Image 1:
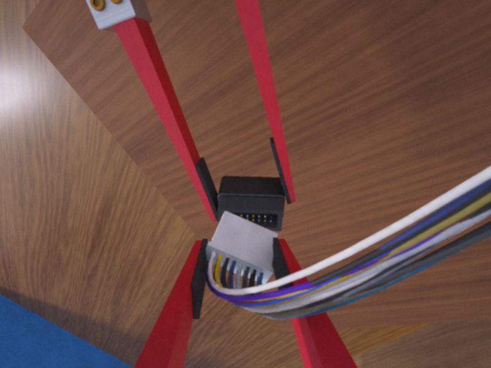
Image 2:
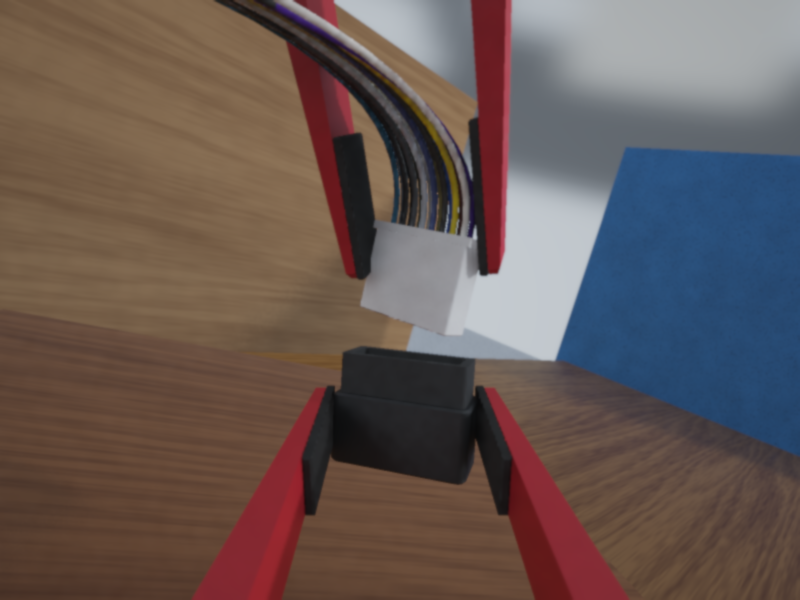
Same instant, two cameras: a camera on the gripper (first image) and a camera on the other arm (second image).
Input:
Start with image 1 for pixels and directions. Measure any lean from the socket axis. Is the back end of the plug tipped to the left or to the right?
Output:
left
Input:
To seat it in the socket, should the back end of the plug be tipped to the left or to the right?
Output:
right
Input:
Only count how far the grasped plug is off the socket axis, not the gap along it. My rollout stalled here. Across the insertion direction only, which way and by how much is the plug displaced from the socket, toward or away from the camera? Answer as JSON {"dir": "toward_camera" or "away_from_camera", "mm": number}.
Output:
{"dir": "toward_camera", "mm": 3.7}
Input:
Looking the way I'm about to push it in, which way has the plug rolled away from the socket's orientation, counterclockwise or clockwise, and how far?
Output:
Clockwise, 20°.
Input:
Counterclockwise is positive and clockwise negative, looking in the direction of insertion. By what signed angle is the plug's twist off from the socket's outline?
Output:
-20°
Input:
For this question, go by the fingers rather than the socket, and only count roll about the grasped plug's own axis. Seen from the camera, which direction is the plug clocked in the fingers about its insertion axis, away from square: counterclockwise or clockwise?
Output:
clockwise
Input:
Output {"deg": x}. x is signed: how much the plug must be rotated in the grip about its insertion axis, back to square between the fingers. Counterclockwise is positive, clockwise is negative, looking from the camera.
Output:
{"deg": 20}
